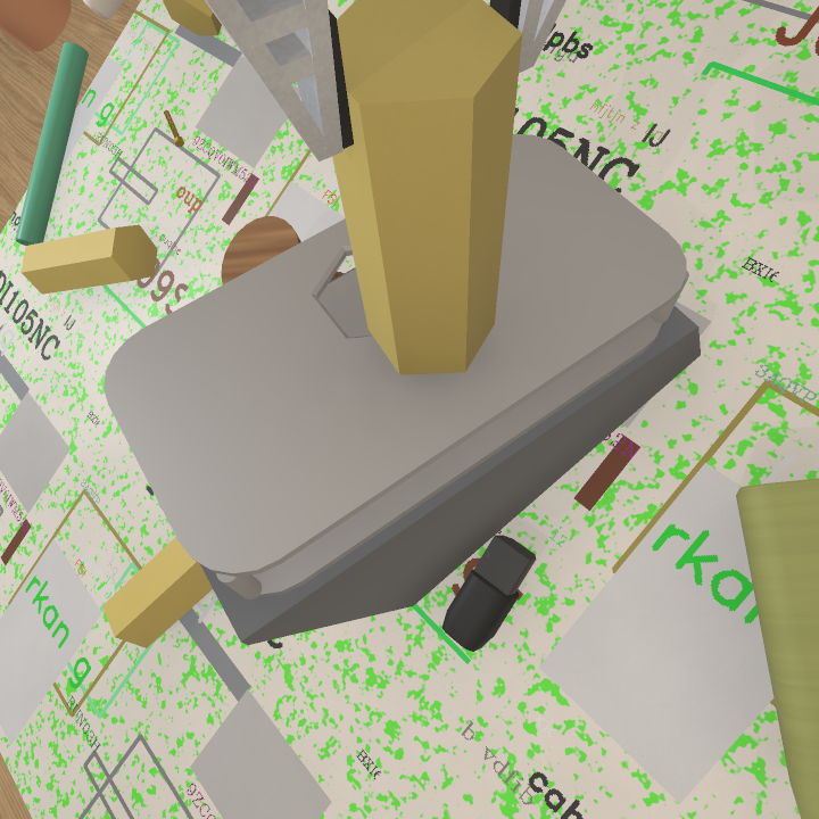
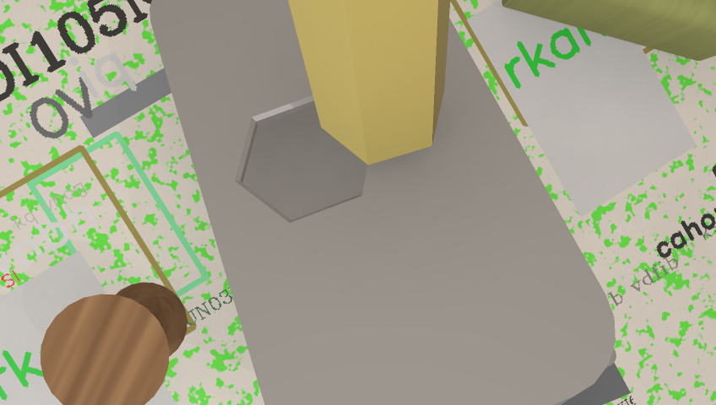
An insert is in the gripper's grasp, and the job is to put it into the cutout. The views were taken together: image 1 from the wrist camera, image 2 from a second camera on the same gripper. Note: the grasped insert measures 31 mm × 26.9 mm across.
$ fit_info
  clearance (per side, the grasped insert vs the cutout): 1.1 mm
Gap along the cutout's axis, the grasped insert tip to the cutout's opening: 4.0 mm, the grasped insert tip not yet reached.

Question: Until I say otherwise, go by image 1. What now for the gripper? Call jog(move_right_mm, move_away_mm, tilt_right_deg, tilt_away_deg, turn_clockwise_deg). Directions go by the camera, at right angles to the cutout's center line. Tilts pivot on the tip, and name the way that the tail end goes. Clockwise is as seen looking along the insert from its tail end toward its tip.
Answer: jog(-12.3, 17.6, 0, 0, -4)
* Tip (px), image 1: (431, 326)
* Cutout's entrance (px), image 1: (378, 286)
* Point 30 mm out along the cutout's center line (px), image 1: (363, 200)
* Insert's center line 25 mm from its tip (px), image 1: (427, 257)
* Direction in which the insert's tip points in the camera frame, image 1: [0.06, 0.47, 0.88]
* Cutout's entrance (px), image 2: (304, 155)
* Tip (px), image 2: (382, 108)
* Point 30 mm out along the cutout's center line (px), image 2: (281, 83)
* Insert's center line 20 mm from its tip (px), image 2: (378, 57)
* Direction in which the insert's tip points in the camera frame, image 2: [0.08, 0.41, 0.91]
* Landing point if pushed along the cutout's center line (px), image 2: (383, 117)
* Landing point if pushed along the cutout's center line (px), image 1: (431, 336)
